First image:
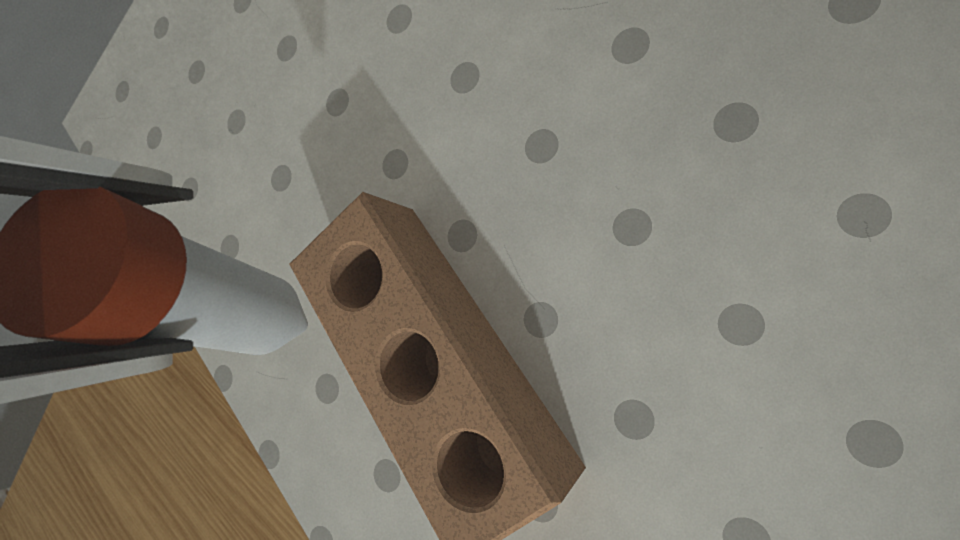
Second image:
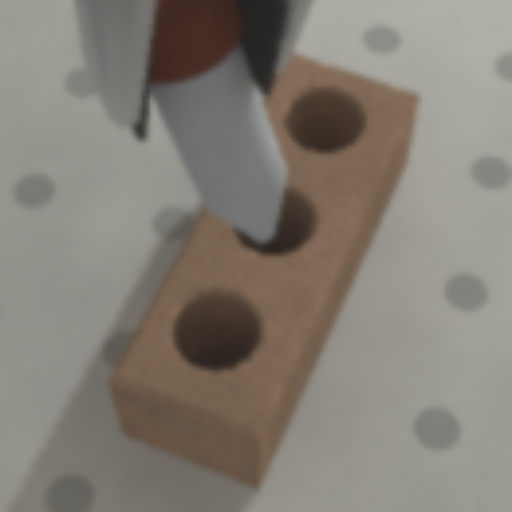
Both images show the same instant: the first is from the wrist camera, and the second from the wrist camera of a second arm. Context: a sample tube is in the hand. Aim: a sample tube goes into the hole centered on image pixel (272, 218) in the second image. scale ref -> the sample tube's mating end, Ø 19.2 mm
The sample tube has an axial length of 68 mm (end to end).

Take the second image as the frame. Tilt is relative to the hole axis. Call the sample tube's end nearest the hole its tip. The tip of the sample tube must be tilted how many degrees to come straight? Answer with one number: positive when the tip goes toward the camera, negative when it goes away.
-7°

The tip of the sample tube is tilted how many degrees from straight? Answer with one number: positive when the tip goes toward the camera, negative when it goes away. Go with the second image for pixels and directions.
+7°

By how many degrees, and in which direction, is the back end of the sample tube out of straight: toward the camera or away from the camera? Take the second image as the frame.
7°, away from the camera

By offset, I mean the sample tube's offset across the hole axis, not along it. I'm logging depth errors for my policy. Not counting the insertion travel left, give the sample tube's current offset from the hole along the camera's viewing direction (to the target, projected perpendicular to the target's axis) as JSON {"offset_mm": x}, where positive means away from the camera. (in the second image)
{"offset_mm": -22}

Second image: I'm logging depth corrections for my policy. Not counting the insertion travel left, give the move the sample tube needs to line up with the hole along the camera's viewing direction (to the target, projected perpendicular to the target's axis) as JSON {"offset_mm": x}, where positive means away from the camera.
{"offset_mm": 22}

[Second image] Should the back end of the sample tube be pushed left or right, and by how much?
Right, 16°

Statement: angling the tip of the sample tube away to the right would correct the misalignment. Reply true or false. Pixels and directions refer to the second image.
false

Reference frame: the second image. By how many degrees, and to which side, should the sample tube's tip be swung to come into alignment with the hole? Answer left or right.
16 degrees, left

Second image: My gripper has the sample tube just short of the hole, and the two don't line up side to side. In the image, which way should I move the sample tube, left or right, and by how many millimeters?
Right, 2 mm

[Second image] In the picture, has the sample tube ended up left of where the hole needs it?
Yes

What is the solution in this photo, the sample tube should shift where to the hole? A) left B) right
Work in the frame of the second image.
B
